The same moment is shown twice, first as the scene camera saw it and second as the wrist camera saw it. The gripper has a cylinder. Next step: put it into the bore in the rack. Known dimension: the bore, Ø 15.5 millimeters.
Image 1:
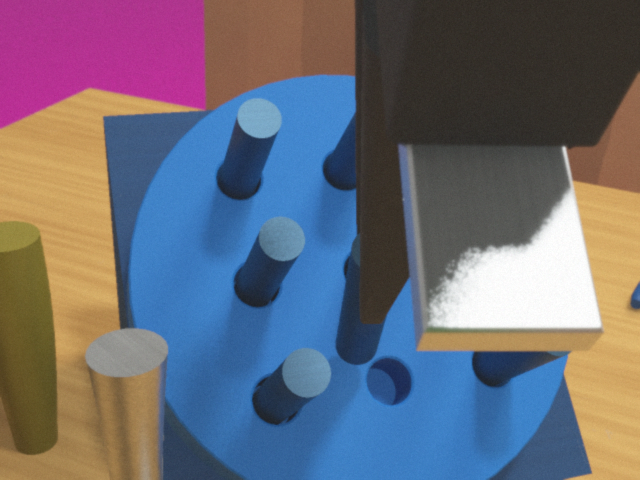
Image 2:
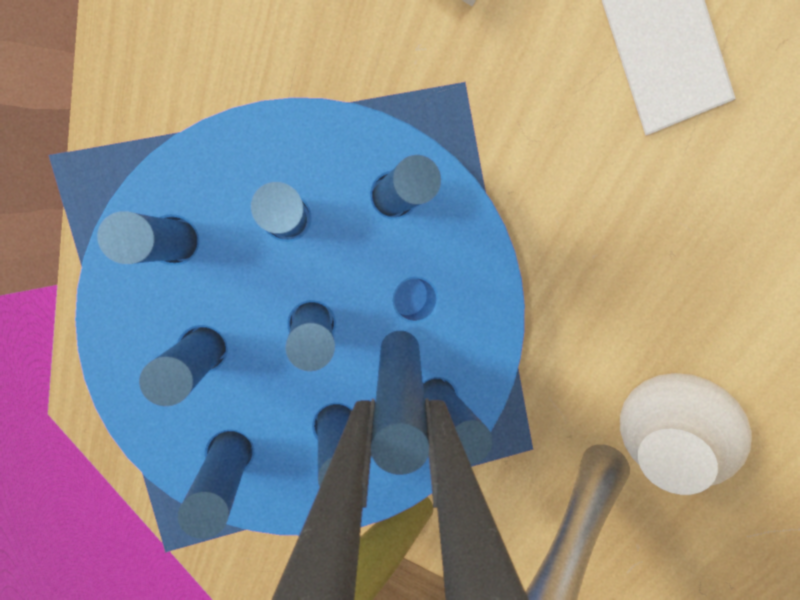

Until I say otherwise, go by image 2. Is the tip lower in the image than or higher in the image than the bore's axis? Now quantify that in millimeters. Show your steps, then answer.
Tip at (400, 348), bore at (415, 299)
Gap along the axis ≈ 13.2 mm
Pushed straight in, it lands at (394, 341)
Its miss has a component of 41.3 px toward the bottom of the picture
Scale that way ≈ 2.74 px/mm
Offset = 41.3 / 2.74 = 15.1 mm
Answer: lower, 15.1 mm

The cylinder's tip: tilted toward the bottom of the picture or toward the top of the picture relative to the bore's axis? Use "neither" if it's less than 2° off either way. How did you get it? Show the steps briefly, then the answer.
Tip at (400, 348)
50 mm back along its center line: (400, 424)
If it were straight, that would be at (432, 388)
The difference has a component of 36.4 px toward the bottom of the picture
At about 3.99 px/mm, that's 36.4 / 3.99 = 9.1 mm
Its tail end leans asin(9.1 / 50) = 10° that way, so its tip points toward the top of the picture
Answer: up

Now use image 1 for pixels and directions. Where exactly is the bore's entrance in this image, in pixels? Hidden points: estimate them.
(389, 381)

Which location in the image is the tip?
(356, 345)

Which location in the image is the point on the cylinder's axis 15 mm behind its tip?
(360, 325)

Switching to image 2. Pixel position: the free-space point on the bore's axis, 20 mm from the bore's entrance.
(427, 306)

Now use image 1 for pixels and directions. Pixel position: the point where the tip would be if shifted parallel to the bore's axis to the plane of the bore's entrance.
(345, 354)

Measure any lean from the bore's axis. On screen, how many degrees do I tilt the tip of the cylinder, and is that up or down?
9°, up

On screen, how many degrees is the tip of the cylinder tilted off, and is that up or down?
9°, down
